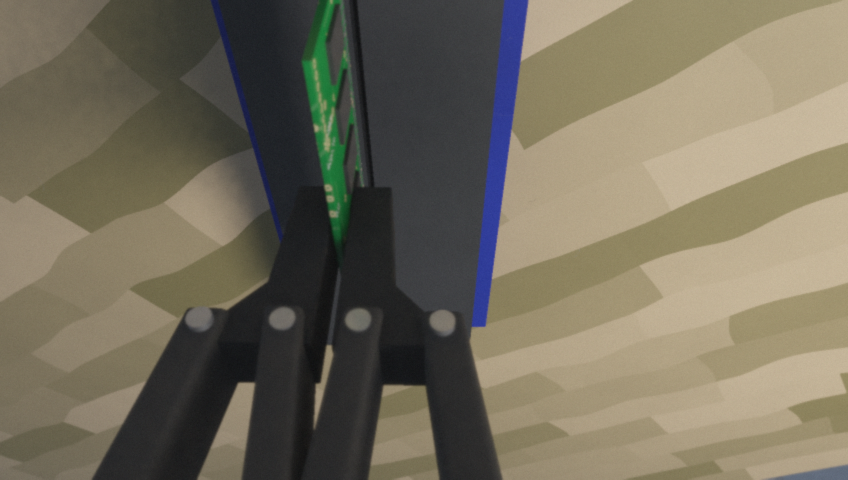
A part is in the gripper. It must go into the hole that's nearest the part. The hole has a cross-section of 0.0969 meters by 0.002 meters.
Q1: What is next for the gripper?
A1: It's lined up and straight, so push it straight in.
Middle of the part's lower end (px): [356, 151]
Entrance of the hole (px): [363, 108]
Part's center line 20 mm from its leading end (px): [348, 207]
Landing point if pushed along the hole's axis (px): [363, 108]
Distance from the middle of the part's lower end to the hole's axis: 0.1 mm
